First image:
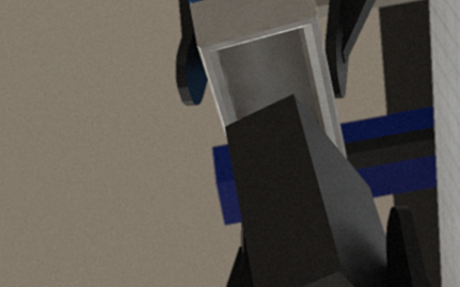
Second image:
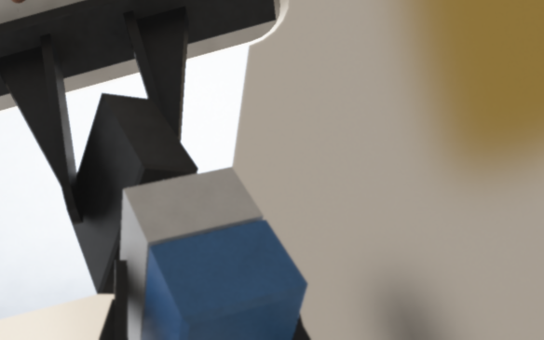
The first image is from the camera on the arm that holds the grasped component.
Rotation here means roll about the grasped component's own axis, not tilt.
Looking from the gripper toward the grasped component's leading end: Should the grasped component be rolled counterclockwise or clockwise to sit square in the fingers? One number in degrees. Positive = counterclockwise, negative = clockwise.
-31
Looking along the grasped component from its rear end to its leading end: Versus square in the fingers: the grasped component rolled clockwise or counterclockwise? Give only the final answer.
counterclockwise
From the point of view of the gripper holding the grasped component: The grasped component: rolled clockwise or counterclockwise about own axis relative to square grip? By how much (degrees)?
31° counterclockwise
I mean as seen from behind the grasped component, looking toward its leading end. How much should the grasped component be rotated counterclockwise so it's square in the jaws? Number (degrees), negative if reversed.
-31
